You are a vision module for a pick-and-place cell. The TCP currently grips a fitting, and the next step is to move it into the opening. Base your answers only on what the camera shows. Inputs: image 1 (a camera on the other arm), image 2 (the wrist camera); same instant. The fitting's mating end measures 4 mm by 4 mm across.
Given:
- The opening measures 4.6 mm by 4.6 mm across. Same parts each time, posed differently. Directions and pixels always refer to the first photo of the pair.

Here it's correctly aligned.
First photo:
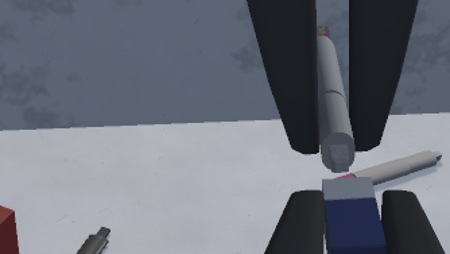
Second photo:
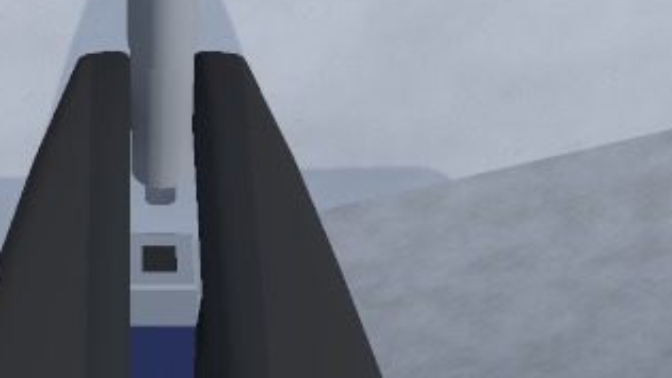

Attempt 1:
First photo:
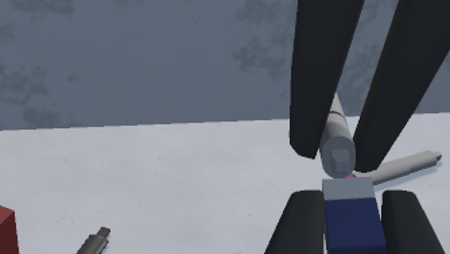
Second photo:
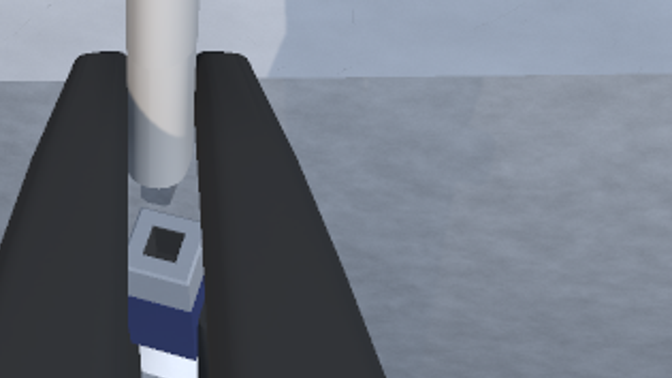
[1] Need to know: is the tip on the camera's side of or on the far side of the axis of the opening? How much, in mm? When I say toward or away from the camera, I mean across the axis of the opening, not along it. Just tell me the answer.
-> 0.0 mm
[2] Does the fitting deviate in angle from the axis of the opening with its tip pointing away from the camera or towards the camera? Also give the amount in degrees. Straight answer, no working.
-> towards, 13°
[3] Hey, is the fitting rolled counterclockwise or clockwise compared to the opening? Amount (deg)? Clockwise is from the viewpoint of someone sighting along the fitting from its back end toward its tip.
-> counterclockwise, 2°
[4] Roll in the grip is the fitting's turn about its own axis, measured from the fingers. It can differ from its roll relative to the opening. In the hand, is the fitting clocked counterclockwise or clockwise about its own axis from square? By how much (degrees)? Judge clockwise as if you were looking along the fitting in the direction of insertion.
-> clockwise, 17°
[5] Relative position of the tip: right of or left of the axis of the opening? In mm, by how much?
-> right, 0.1 mm
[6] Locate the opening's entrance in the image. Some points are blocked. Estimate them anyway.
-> (346,197)
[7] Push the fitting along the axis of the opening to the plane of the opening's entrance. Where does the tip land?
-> (346,197)

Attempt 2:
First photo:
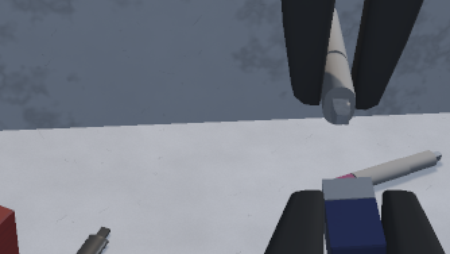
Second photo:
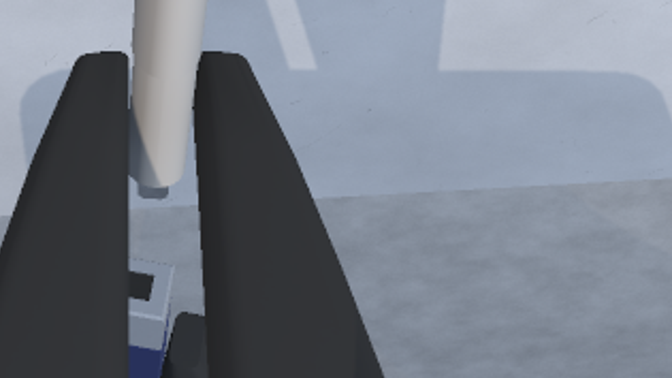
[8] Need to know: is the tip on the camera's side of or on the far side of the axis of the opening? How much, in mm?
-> camera's side, 3.8 mm
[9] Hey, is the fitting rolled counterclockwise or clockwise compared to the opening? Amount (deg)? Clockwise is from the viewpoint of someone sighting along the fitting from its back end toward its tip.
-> counterclockwise, 8°
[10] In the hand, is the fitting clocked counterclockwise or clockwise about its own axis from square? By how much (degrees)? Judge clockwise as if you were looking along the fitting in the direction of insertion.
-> clockwise, 3°
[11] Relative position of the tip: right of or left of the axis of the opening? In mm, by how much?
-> right, 2.2 mm
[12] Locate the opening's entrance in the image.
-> (346,197)
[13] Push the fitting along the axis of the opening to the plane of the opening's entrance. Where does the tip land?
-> (353,180)

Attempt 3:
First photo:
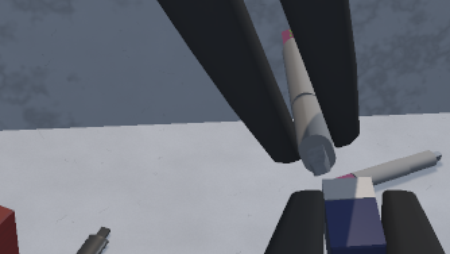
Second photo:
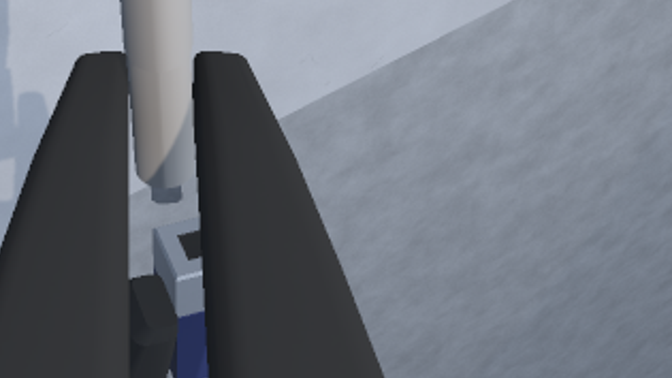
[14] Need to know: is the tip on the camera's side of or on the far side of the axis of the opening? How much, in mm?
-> camera's side, 0.7 mm
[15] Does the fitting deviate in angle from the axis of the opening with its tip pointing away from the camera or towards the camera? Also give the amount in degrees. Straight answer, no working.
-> 0°
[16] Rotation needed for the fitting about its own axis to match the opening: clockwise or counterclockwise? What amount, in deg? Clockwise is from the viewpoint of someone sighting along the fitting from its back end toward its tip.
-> counterclockwise, 18°
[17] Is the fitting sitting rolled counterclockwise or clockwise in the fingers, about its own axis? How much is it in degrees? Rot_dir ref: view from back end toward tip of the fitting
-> 0°
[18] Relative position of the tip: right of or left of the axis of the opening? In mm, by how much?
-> left, 4.6 mm
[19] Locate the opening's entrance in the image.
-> (346,197)
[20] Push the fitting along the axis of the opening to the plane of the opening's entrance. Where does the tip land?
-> (324,197)

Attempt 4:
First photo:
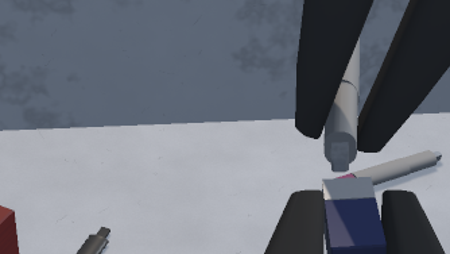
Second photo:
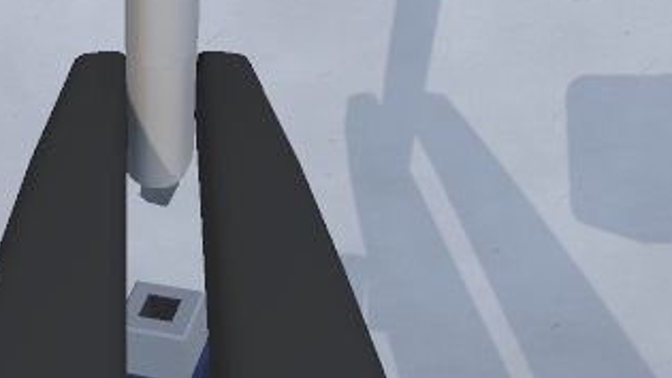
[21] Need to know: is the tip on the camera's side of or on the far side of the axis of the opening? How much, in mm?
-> far side, 2.8 mm
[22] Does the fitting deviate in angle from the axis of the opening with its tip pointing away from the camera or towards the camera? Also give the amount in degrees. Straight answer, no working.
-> away, 8°
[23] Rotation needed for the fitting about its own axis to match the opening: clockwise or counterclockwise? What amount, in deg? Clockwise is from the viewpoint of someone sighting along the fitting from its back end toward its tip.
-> counterclockwise, 2°
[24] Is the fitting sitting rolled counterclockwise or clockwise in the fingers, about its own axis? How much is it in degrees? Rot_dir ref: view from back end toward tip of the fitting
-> clockwise, 21°
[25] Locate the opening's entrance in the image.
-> (346,197)
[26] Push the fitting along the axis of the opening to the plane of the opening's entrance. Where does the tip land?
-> (346,208)
